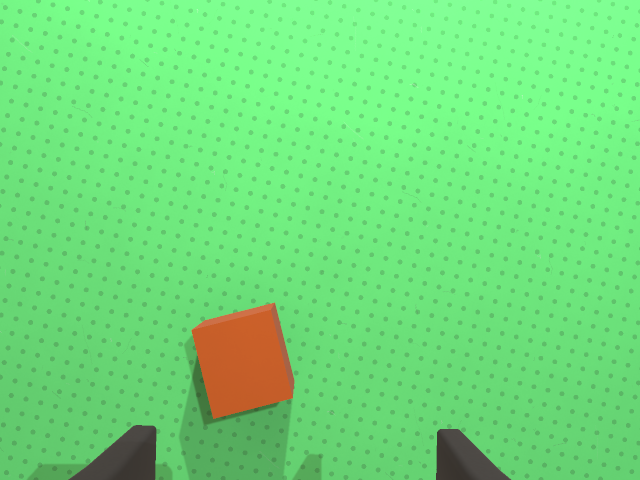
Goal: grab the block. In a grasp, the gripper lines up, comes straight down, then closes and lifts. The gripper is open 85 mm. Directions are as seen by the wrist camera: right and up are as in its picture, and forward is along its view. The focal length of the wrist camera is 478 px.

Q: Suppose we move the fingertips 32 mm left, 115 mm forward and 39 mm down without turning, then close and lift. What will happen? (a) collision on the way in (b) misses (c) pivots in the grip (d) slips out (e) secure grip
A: b

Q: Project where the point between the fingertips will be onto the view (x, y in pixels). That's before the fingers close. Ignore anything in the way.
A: [248, 434]

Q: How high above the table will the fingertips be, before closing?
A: 10 mm
